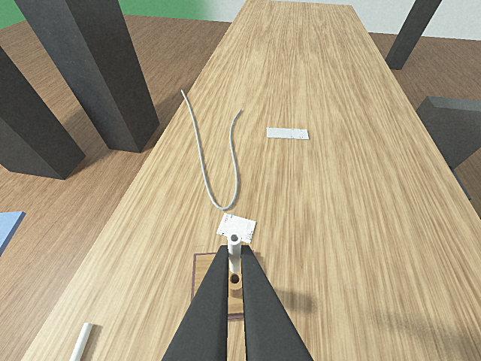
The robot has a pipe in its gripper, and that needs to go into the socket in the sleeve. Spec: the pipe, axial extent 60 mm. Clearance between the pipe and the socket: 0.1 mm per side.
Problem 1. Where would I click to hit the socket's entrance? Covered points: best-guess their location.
(235, 278)
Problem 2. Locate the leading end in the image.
(234, 267)
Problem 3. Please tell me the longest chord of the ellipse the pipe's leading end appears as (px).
11 px
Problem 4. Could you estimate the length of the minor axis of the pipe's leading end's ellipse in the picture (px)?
10 px
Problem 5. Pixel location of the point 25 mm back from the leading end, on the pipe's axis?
(234, 257)
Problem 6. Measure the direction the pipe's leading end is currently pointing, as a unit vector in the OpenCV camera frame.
[-0.02, 0.62, 0.78]
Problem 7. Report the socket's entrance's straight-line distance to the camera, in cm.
22.6 cm
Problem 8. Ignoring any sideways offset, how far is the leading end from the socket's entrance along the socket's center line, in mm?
Can't tell exactly from nearly end-on: about 27 to 51 mm. A look from the side would settle it.
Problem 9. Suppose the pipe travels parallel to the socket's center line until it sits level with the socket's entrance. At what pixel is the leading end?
(235, 280)
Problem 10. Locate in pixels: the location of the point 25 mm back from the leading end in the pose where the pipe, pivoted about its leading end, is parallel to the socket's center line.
(234, 257)
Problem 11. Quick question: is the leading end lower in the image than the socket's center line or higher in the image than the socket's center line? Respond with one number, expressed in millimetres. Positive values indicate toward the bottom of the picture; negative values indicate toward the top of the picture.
+1.7
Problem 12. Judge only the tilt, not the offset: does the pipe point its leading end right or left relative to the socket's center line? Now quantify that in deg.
0 degrees
